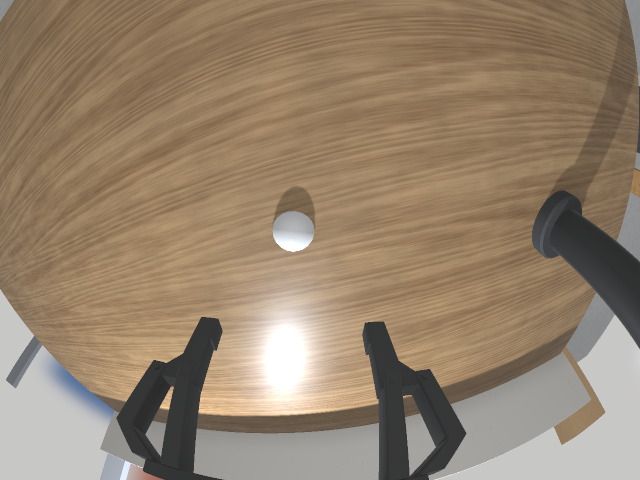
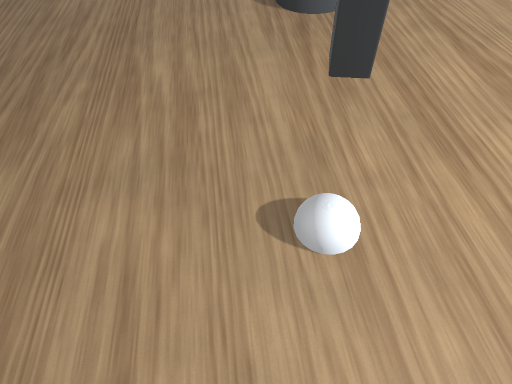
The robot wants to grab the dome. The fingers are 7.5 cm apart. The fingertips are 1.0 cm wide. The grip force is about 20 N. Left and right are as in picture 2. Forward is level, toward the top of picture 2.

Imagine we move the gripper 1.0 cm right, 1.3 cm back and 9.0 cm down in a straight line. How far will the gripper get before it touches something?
All the way
